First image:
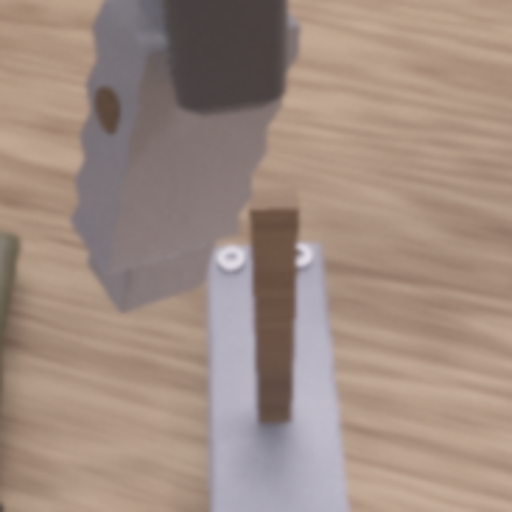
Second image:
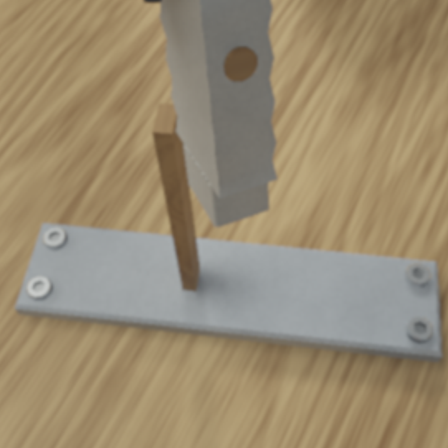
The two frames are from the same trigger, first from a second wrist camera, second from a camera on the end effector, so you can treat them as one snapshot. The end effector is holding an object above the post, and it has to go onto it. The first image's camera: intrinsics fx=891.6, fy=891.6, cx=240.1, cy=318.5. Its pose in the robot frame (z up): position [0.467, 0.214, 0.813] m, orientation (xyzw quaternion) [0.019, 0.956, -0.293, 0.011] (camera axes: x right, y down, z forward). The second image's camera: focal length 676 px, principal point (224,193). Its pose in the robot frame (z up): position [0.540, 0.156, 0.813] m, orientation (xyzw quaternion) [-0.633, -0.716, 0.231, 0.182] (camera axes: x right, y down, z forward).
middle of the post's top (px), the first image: (273,198)
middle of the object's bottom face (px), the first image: (145,274)
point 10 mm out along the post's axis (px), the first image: (273,146)
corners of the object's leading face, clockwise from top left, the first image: (84,262), (169,236), (205,286), (119,316)
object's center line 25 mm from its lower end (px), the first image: (180,121)
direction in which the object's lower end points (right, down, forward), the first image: [-0.23, 0.61, 0.76]
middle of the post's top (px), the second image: (165,118)
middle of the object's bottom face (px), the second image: (228,196)
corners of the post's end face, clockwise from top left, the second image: (159,102), (178,104), (172,133), (151,131)
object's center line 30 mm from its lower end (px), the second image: (212,26)
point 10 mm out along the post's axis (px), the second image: (159,79)
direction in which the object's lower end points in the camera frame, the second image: [0.07, 0.76, 0.64]
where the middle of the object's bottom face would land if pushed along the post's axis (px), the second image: (228,203)
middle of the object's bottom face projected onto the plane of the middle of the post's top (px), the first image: (147,283)

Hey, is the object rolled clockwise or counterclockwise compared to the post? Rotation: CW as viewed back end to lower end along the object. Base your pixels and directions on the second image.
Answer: counterclockwise

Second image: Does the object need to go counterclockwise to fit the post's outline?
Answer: No

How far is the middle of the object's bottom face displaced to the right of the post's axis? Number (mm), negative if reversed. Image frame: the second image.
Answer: 9.1

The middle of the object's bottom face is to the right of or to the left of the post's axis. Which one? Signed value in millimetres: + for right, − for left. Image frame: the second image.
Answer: 9.1

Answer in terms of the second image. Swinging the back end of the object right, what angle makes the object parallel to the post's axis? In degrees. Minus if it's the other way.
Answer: 1

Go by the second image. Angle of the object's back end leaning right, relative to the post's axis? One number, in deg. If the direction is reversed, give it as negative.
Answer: -1

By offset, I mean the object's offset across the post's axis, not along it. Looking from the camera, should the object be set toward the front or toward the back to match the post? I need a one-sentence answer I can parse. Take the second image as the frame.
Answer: It should be set toward the back.

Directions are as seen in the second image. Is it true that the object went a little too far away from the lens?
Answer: No

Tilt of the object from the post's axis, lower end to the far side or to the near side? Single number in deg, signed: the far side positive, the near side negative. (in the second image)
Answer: -16

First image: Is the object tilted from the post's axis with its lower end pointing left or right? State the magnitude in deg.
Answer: left, 15 deg

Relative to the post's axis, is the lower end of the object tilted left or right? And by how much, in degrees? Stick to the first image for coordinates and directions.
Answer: left, 15 deg

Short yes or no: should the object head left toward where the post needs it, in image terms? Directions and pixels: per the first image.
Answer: No

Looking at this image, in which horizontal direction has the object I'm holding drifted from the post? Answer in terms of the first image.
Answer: To the left.

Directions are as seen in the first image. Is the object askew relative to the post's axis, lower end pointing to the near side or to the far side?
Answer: near side

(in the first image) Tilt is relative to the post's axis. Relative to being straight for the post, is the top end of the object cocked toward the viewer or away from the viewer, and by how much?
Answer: Away from the viewer, 4°
